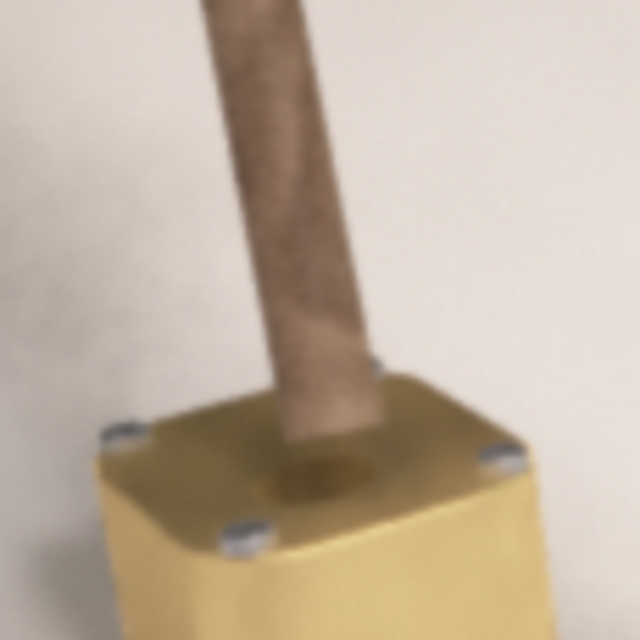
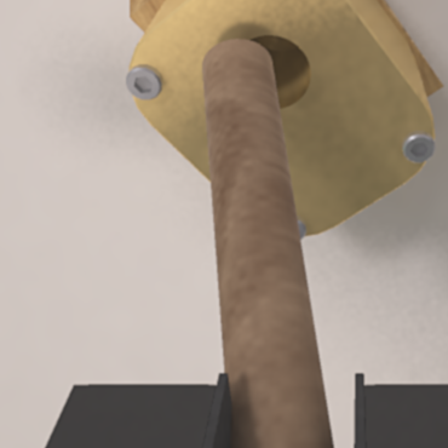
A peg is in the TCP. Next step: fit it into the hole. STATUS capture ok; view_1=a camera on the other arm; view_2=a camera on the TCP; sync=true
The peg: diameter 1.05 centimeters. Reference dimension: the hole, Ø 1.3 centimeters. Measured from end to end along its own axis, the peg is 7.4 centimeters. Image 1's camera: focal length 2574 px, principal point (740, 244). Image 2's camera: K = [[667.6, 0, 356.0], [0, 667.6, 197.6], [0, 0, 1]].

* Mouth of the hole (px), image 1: (313, 480)
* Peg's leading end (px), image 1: (336, 433)
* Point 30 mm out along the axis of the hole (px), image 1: (271, 211)
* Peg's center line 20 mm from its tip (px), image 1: (299, 245)
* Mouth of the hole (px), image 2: (271, 73)
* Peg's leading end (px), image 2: (237, 66)
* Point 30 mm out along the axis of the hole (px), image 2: (256, 168)
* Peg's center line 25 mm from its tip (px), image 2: (253, 198)
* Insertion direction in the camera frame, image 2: [-0.04, -0.55, 0.83]
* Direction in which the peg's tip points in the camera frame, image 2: [-0.18, -0.80, 0.57]
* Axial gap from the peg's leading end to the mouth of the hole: 6.8 mm
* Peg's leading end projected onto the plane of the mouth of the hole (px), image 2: (242, 49)
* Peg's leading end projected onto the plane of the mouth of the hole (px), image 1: (345, 493)
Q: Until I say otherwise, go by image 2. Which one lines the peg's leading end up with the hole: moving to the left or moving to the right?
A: Right
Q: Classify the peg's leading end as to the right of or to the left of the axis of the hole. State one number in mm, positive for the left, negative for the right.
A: +5.3
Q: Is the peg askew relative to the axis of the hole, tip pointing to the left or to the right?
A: Left
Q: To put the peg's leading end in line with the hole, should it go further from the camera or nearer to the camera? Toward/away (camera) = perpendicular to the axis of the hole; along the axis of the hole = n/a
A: Further
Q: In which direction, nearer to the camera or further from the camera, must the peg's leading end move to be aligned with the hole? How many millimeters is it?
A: 2.8 mm further
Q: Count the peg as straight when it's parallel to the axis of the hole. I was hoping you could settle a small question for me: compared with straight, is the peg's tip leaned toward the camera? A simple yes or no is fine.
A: Yes
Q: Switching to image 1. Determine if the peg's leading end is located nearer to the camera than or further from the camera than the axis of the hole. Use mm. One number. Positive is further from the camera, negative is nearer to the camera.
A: -5.2
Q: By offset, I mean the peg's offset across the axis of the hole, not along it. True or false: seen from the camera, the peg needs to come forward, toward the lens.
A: False
